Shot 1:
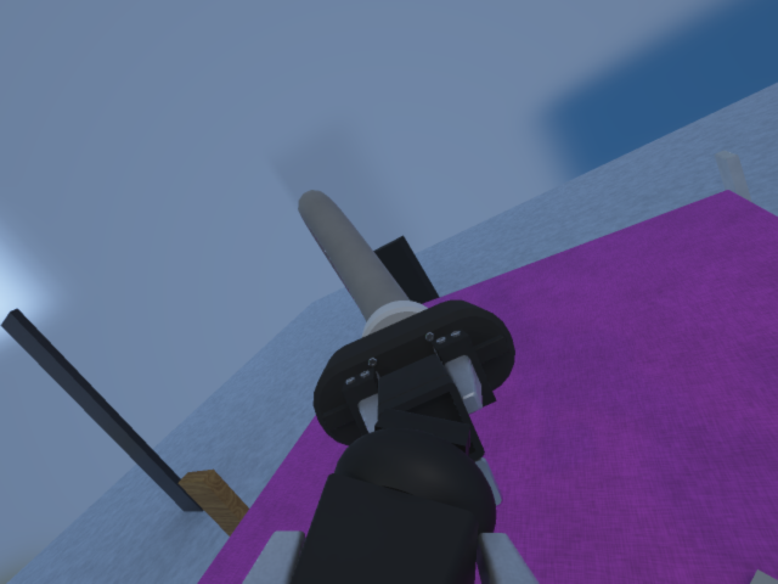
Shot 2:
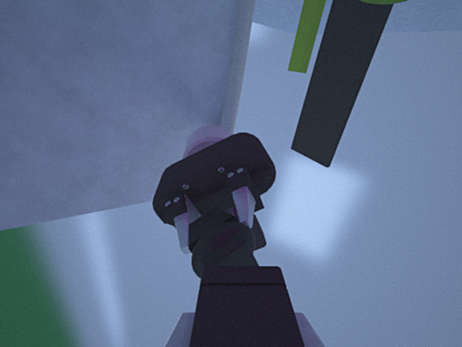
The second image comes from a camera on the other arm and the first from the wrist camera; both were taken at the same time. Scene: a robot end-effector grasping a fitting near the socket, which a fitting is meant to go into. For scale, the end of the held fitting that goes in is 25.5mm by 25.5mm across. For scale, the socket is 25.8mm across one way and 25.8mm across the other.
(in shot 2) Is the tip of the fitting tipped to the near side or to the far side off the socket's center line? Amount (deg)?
far side, 2 degrees
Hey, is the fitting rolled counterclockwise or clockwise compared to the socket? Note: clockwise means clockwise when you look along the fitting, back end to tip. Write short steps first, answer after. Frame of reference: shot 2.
Across its tip, its midline runs from (217, 283) to (253, 257)
Matched to the socket, that would run from (215, 277) to (255, 263)
So it's rolled about 25° clockwise
Answer: clockwise
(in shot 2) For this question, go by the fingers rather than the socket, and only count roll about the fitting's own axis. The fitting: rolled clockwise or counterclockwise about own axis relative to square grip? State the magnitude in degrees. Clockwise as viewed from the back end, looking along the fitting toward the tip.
counterclockwise, 3 degrees
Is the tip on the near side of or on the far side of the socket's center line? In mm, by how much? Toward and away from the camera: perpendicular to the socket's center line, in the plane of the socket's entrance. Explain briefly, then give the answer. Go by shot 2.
Shot 2: tip at (236, 270), socket at (241, 296)
Shot 1: tip at (426, 450), socket at (431, 435)
Let g be the gap along the axis, d the offset away from shot 2's camera, and s the offset to the right in shot 2
s ≈ -1.9 mm
In shot 2 it looks 12.7 mm out along the axis: 0.75 g - 0.66 d - 0.01 s = 12.7
In shot 1 it looks 3.7 mm out along the axis: 0.47 g - 0.88 d - 0.07 s = 3.7
Solving: g = 25.2 mm, d = 9.4 mm
Answer: far side, 9.4 mm
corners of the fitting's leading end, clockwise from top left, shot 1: (388, 408), (468, 424), (465, 493), (390, 473)
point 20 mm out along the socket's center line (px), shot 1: (440, 466)
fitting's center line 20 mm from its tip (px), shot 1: (407, 502)
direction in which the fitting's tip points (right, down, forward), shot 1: [0.35, -0.25, 0.90]
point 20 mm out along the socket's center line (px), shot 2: (239, 262)
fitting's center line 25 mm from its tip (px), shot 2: (219, 243)
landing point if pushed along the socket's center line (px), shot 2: (237, 313)
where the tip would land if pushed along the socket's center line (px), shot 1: (418, 415)
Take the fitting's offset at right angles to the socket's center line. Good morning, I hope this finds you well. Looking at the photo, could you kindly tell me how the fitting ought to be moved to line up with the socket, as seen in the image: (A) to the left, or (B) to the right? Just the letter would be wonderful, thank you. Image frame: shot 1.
B
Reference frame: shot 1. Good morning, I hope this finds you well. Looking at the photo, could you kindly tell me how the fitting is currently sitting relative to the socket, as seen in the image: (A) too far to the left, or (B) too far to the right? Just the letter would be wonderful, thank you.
A
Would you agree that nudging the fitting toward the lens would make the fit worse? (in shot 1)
Yes
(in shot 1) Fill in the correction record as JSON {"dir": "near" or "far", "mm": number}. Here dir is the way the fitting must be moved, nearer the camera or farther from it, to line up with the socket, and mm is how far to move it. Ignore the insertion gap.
{"dir": "far", "mm": 9.1}
